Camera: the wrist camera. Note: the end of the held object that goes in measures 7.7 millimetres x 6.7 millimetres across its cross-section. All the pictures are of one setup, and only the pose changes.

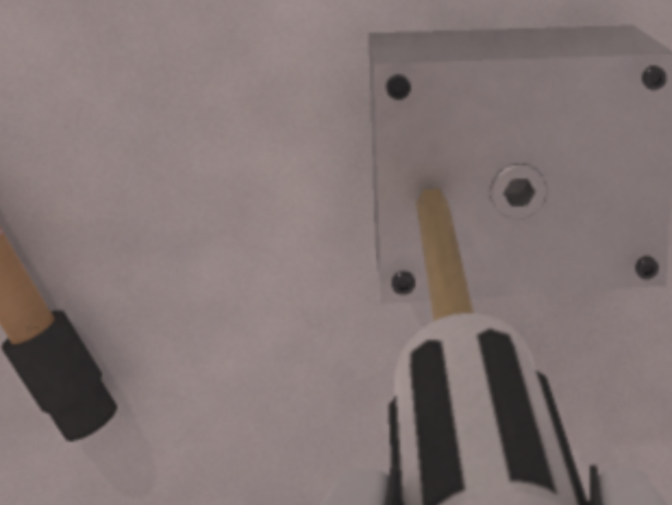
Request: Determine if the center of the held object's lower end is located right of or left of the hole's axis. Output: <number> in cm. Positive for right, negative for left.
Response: -2.0
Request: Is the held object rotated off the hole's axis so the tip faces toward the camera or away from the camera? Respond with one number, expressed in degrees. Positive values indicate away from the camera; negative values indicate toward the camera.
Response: -1
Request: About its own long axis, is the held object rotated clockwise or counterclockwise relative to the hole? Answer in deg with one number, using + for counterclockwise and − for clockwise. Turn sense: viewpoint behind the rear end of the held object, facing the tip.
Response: 0
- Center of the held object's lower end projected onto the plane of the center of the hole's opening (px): (431, 201)
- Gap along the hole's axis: 0.0 cm

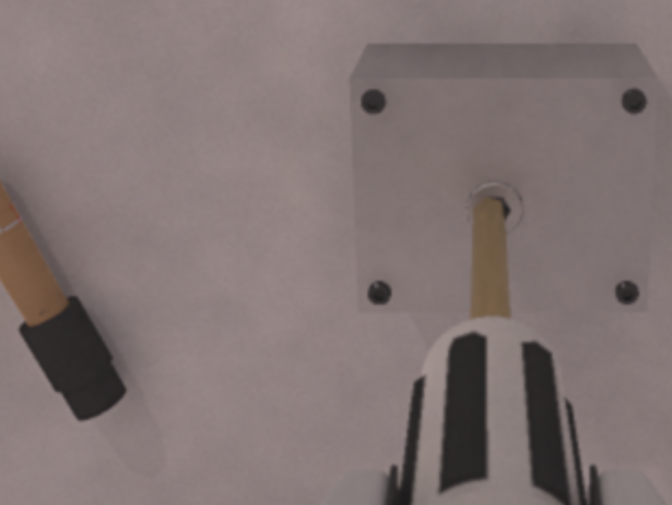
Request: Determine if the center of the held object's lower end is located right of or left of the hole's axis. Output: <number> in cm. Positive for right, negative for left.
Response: -0.1
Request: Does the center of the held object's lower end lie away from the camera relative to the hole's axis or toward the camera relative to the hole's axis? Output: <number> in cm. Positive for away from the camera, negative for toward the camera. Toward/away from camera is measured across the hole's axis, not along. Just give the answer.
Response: 0.0
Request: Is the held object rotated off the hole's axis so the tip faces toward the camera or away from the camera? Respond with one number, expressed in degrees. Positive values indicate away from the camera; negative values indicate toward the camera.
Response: +1
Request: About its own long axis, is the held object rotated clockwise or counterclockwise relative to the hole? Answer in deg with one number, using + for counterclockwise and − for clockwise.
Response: -18
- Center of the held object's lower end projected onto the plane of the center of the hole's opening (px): (488, 209)
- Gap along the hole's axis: 0.1 cm

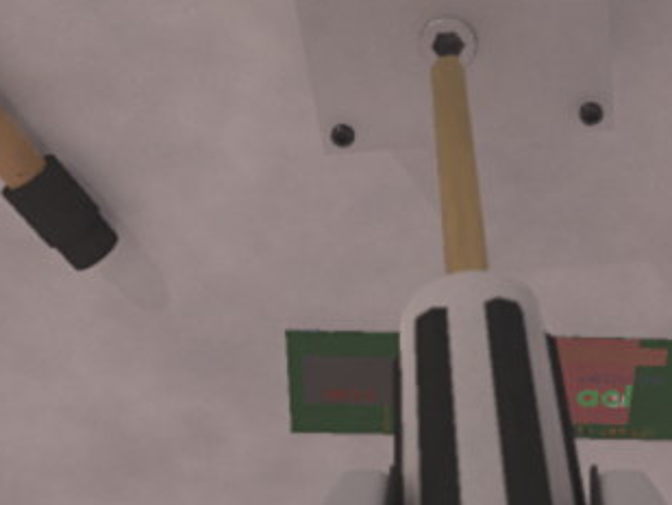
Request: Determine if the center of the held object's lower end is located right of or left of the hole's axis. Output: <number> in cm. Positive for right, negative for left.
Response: 0.0
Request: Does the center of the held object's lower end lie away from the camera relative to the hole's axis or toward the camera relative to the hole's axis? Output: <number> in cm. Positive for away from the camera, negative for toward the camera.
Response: 0.0
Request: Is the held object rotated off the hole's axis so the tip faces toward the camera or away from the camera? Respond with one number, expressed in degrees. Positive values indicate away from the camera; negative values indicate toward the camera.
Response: -5
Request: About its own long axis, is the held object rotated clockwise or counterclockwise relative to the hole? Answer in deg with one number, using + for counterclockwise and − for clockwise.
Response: -5
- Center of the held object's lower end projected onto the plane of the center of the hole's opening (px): (448, 46)
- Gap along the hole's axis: 1.1 cm

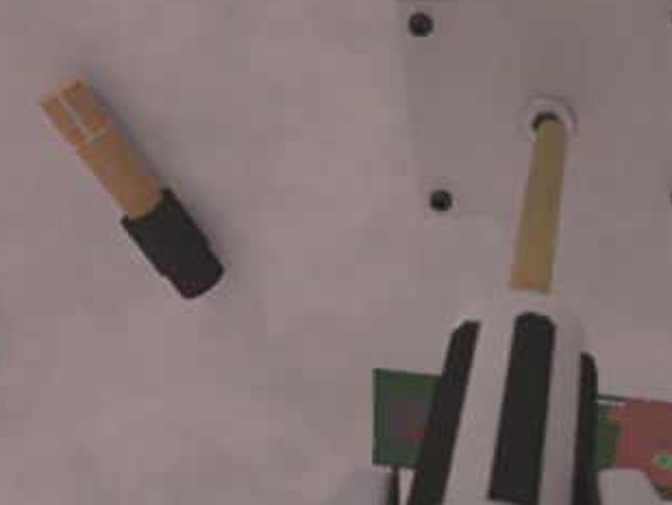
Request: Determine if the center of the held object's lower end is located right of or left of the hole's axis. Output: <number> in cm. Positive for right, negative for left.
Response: +0.1
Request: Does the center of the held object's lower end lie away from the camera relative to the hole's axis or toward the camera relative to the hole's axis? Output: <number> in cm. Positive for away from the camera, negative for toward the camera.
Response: -0.3
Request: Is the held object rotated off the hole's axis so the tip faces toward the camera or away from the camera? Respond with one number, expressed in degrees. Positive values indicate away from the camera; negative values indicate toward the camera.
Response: +3
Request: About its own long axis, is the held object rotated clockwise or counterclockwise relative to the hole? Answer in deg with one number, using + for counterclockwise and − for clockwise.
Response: +4
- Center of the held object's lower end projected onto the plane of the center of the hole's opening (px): (553, 113)
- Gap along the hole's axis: 0.9 cm

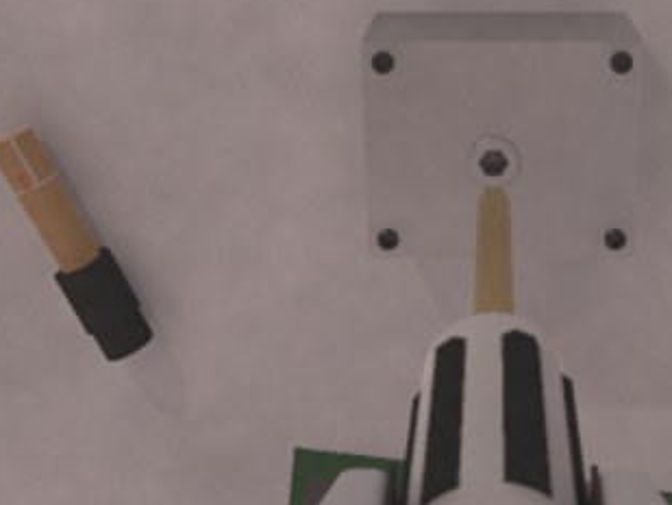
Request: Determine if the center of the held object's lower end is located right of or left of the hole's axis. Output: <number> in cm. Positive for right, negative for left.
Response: 0.0
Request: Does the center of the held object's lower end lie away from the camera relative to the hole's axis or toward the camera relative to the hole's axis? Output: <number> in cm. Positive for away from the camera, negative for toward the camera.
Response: 0.0
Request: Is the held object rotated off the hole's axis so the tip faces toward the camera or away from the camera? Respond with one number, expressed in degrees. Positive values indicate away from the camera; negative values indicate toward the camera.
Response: 0
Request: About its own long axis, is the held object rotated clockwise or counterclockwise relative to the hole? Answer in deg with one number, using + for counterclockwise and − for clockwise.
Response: 0
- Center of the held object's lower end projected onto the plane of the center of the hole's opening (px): (493, 163)
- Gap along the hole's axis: 2.6 cm

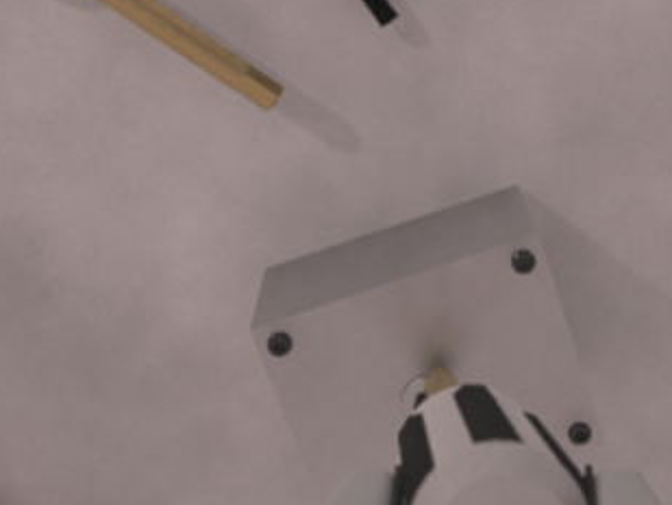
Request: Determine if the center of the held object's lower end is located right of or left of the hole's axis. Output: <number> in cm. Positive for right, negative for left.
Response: +0.3
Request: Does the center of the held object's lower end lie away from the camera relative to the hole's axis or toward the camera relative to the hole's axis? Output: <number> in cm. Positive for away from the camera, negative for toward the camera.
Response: -0.6
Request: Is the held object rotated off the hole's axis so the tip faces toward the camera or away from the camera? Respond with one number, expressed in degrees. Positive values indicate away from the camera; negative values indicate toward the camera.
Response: +19
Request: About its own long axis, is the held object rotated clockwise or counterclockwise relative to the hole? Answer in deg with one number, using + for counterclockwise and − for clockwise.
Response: +2
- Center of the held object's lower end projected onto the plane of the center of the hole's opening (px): (439, 379)
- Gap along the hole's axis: 0.1 cm

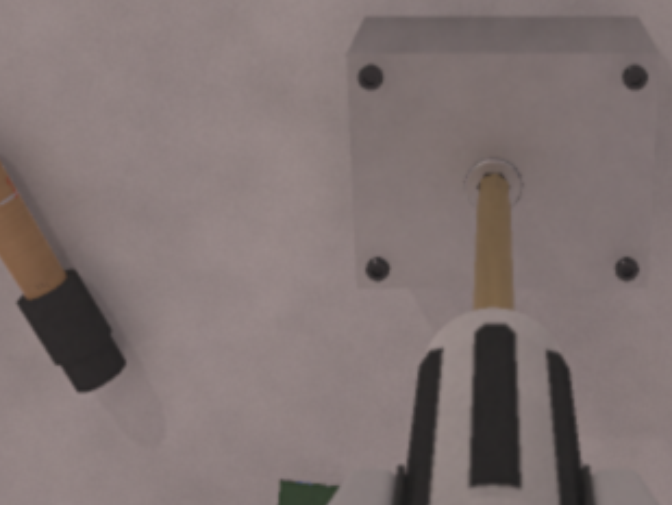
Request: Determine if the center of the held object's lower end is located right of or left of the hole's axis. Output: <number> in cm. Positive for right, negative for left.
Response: 0.0
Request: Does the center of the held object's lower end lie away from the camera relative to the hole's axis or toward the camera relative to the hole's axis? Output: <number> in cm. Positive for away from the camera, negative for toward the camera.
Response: 0.0
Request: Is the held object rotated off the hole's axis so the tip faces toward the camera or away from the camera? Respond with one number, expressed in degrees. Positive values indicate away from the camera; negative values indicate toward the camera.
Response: 0
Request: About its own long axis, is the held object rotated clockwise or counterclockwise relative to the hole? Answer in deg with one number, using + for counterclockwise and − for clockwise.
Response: +21
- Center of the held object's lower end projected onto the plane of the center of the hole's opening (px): (493, 186)
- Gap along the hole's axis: 0.0 cm

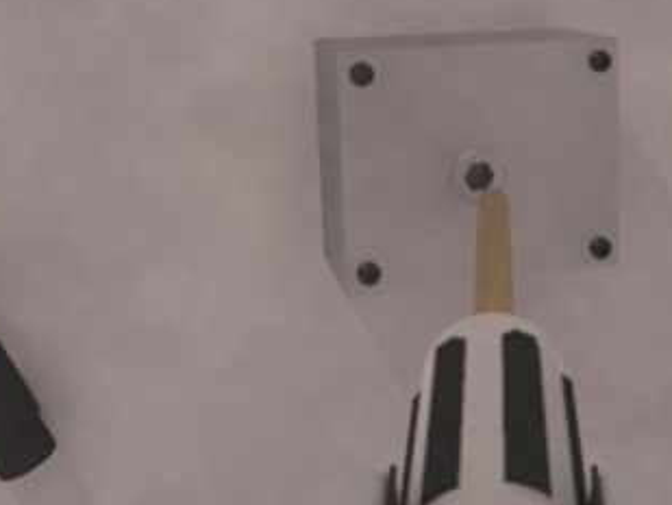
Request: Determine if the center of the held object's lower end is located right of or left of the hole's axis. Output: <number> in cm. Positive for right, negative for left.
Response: 0.0
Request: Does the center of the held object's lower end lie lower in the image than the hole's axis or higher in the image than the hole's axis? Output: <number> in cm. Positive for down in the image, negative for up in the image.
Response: +0.3
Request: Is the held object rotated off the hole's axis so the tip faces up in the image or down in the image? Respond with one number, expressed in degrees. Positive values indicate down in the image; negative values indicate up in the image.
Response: -8
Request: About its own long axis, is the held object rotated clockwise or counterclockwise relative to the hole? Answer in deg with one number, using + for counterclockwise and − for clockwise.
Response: 0
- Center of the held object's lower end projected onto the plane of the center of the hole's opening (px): (480, 190)
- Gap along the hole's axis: 1.1 cm
